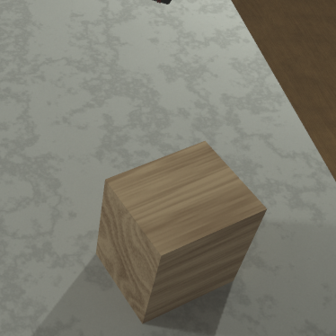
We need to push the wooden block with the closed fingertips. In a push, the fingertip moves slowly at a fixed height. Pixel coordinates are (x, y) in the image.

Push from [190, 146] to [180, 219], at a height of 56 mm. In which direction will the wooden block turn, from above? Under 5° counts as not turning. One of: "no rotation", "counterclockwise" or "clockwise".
clockwise
